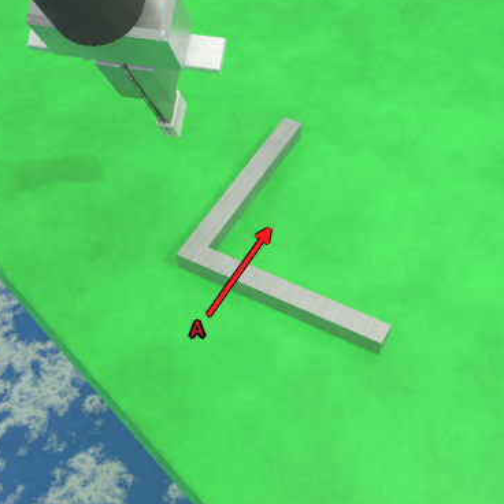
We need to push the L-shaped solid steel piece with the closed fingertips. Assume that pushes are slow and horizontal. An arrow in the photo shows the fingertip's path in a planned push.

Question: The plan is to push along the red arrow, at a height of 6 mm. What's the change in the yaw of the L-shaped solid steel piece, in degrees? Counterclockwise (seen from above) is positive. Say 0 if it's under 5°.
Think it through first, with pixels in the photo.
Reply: The push goes from (208, 314) to (268, 230).
In the photo, it goes mostly up.
The center of mass is at (263, 236).
The push's line passes through the center of mass.
Pushing up, through the center of mass, slides it with almost no turn.
Answer: 0
